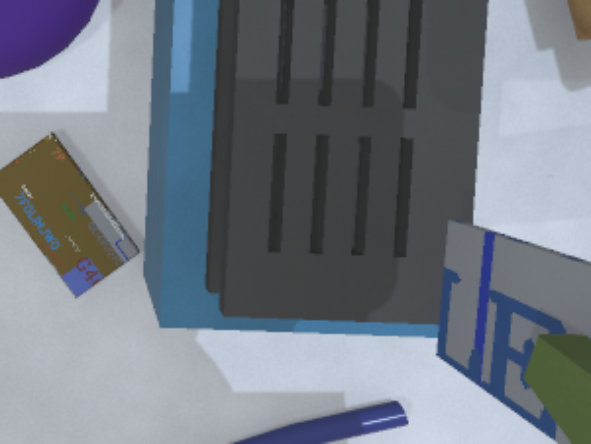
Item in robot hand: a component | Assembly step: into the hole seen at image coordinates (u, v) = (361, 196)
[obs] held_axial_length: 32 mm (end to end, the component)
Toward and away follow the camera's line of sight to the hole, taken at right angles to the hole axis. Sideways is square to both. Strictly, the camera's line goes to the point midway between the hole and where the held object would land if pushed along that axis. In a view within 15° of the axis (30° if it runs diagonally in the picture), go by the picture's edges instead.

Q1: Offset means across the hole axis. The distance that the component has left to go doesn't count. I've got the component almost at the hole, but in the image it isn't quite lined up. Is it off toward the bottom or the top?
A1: bottom
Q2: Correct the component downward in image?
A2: No
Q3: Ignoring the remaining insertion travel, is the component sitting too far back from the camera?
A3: Yes.
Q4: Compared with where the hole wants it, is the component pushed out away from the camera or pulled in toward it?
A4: Pushed out
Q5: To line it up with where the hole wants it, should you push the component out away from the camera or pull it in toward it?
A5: Pull in
